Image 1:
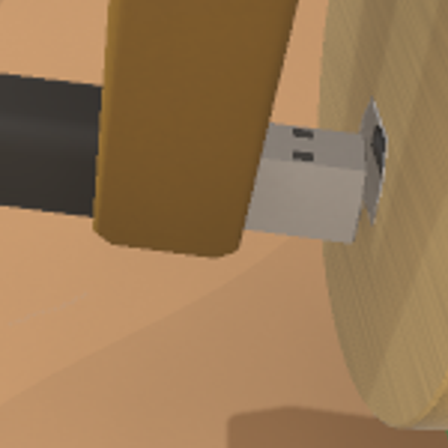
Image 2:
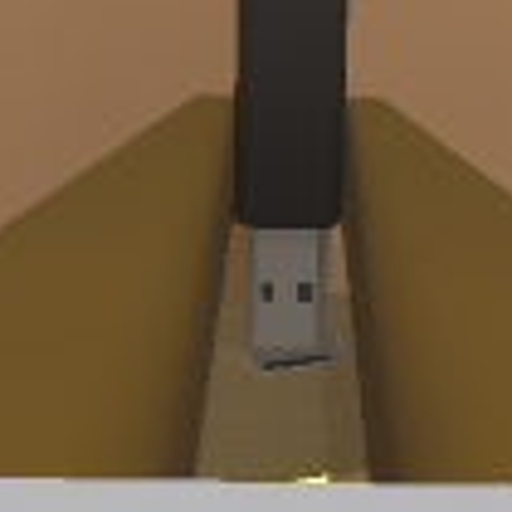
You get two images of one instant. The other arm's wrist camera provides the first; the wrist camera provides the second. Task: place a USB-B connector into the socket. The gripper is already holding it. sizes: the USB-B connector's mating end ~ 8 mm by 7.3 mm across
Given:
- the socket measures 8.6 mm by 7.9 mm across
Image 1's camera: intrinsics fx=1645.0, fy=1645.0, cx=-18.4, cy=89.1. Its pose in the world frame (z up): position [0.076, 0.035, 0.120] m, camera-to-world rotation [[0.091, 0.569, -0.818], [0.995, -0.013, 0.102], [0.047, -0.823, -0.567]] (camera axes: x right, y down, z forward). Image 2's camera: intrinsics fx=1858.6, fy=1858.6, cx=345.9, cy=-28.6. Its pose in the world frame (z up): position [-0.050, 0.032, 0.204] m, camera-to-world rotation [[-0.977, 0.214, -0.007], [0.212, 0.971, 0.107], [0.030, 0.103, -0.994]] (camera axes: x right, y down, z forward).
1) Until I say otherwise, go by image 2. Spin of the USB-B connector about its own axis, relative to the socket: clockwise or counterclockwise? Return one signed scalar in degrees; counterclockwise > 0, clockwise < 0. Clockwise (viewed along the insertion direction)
0

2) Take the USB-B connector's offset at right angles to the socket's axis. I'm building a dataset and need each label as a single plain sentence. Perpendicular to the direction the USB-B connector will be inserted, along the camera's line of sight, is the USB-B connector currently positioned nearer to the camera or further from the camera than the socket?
It is positioned further from the camera.

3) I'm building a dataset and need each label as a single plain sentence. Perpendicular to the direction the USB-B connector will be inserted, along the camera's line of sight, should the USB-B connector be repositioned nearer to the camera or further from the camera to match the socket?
It should be repositioned nearer to the camera.

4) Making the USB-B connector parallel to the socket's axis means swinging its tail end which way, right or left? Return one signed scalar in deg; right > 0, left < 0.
-9

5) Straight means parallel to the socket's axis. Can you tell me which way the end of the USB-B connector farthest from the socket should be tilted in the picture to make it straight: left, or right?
Left

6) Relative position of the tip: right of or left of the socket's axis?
Left

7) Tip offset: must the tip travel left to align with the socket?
No
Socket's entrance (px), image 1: [371, 156]
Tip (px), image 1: [359, 185]
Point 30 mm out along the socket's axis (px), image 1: [38, 144]
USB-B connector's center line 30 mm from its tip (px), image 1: [31, 142]
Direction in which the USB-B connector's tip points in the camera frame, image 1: [0.99, 0.12, -0.09]
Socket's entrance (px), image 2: [294, 353]
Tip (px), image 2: [284, 339]
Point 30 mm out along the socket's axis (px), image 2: [252, 42]
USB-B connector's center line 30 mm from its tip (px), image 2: [291, 29]
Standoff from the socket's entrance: 0.7 mm
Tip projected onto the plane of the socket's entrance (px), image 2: [285, 346]
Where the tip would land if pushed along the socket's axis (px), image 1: [367, 185]

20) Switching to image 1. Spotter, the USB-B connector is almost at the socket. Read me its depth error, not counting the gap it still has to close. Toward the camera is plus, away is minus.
-0.8 mm
